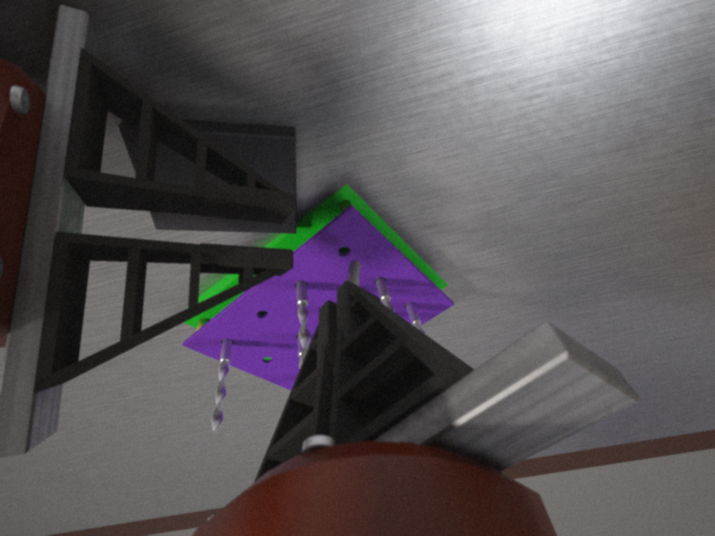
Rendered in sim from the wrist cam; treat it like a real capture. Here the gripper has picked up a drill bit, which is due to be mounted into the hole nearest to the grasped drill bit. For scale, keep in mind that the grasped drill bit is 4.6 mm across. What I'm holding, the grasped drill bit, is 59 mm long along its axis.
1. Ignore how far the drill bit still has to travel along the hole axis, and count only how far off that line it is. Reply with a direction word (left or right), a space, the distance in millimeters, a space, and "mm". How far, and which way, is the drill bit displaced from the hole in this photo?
right 3.0 mm
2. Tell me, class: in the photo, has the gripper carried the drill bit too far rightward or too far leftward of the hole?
It has carried it too far rightward.
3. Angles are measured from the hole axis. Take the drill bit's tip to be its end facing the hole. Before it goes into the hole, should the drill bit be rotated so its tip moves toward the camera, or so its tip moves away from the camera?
It should be rotated so its tip moves toward the camera.
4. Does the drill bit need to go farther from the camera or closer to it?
Farther from the camera, by 3.1 mm.
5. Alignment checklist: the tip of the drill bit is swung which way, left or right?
right
